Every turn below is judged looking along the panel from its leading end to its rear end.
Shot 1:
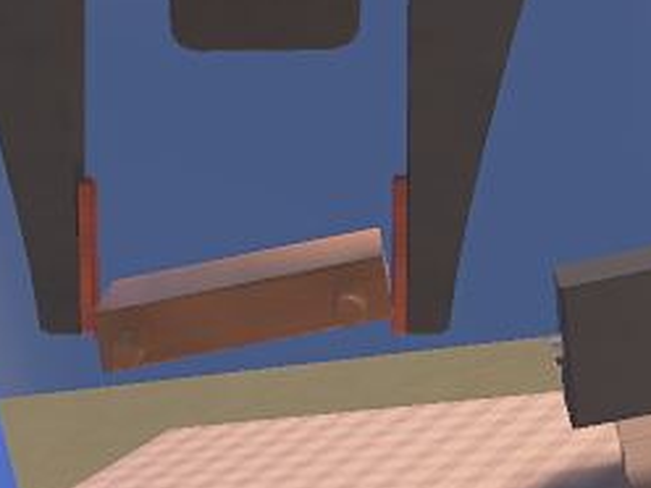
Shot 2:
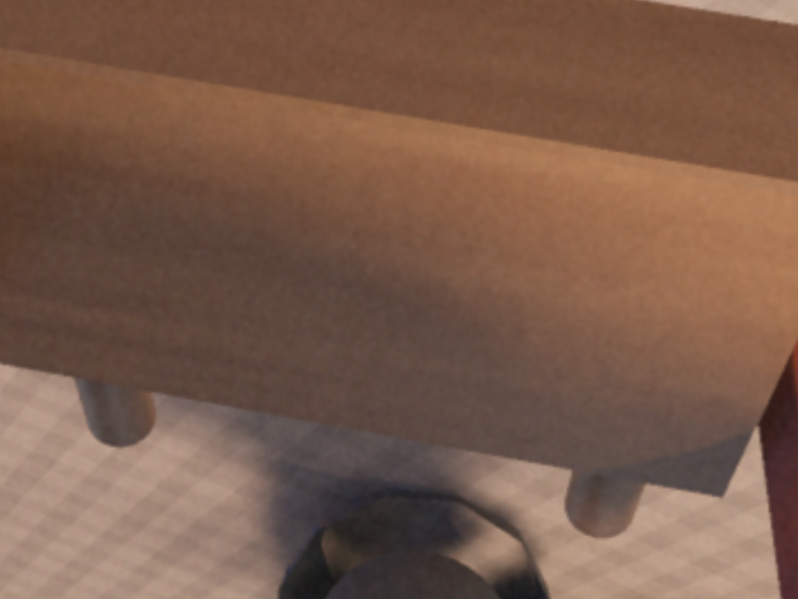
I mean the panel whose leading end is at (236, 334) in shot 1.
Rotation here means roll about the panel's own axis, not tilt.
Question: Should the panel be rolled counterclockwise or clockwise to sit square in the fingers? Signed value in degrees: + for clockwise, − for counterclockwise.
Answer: 11
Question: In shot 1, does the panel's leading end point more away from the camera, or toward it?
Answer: toward
